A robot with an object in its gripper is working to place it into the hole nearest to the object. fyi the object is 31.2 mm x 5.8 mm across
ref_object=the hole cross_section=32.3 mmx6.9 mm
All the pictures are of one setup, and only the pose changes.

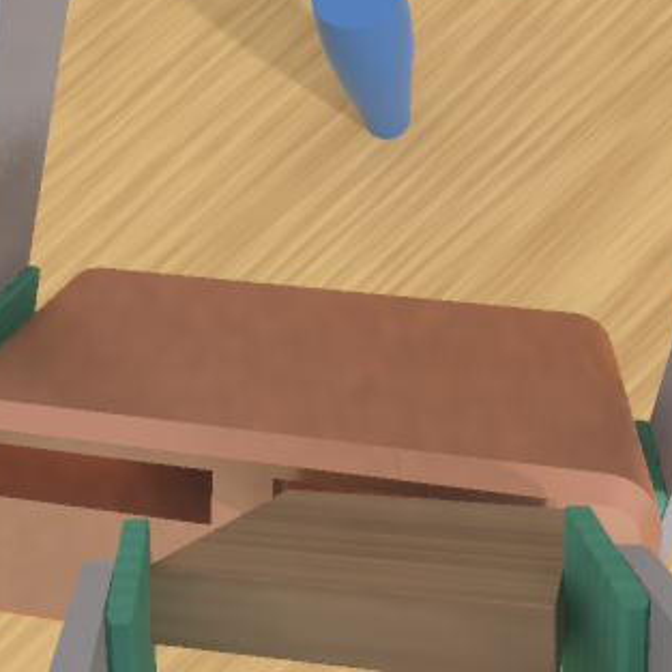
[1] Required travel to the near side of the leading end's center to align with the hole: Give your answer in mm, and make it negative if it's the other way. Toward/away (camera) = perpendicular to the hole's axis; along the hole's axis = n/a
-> -1.6
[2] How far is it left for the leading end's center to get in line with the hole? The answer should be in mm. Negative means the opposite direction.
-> 1.3
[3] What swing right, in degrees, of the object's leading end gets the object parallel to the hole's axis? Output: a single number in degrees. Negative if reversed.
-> -8.1
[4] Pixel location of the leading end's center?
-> (427, 526)
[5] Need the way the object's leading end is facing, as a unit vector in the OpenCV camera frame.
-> [0.31, 0.12, 0.94]

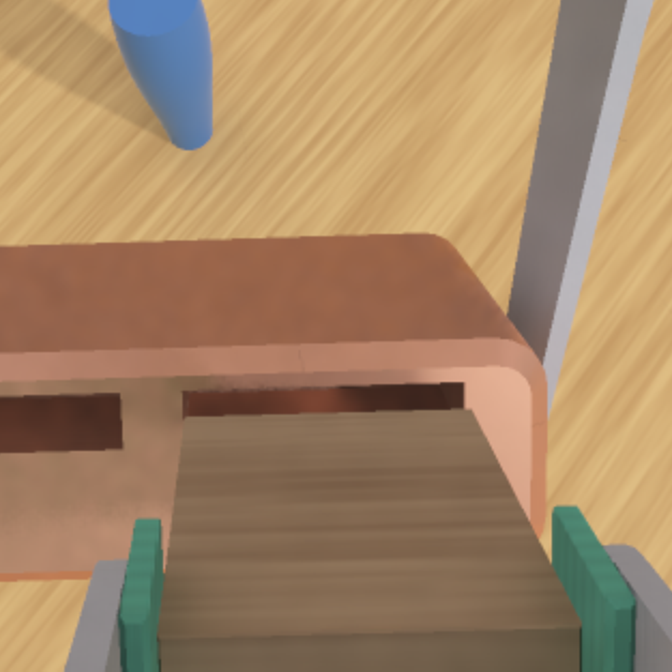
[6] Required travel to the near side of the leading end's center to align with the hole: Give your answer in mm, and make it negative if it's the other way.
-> -0.1
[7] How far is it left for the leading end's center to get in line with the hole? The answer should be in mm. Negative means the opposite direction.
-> 0.0
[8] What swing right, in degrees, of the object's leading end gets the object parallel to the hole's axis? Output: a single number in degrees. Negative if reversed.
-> -0.3
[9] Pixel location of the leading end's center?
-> (328, 437)
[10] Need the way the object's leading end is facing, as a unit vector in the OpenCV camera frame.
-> [0.01, -0.16, 0.99]
